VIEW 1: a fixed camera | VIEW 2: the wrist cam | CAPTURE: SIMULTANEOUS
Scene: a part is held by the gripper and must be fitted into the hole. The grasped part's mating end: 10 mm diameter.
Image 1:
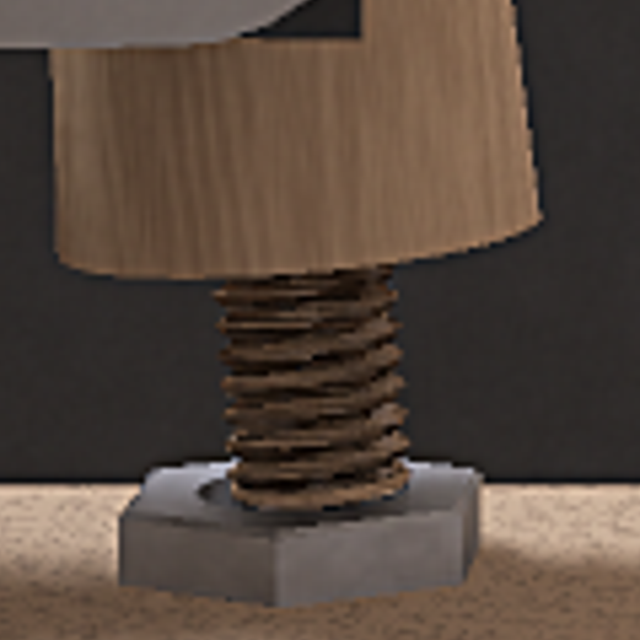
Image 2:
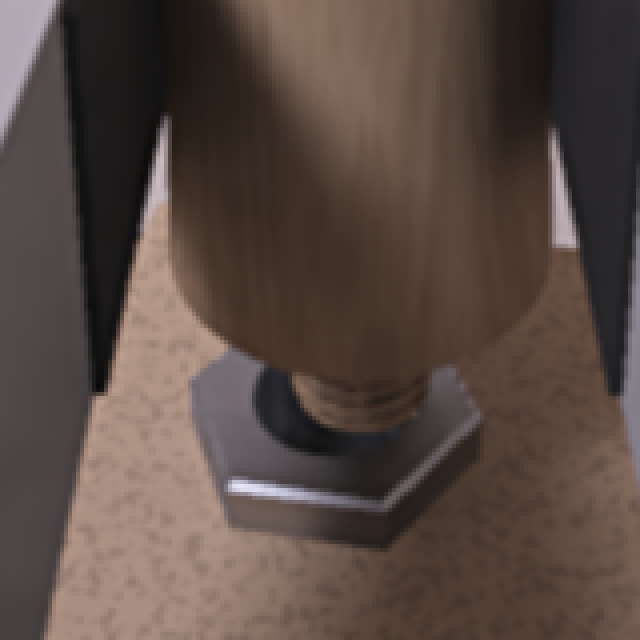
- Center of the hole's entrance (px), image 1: (302, 489)
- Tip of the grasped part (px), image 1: (321, 489)
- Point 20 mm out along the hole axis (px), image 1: (295, 121)
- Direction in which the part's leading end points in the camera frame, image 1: [0.07, 0.99, 0.12]
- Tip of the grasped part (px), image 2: (363, 380)
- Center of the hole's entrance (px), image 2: (332, 394)
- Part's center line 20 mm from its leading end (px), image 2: (359, 160)
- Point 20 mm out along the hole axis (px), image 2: (328, 162)
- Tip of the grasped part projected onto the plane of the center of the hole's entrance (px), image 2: (363, 385)
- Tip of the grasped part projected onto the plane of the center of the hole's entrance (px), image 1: (321, 496)
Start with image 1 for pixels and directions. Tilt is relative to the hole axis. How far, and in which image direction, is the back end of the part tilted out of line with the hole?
4° to the left
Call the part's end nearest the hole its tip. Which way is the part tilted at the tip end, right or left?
Right
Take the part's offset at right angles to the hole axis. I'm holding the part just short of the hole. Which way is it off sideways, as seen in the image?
Right.
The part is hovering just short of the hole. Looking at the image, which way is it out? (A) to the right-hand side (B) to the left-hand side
A
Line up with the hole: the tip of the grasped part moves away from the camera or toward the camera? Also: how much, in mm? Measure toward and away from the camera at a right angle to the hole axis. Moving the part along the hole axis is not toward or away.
2.1 mm away
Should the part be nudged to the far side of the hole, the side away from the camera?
Yes
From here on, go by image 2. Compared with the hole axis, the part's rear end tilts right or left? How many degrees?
0°
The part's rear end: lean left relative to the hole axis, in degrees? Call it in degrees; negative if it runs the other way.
0
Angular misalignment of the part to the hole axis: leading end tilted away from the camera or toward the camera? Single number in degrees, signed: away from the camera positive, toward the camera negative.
+3
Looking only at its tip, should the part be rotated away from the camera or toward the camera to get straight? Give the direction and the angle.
Toward the camera, 3°
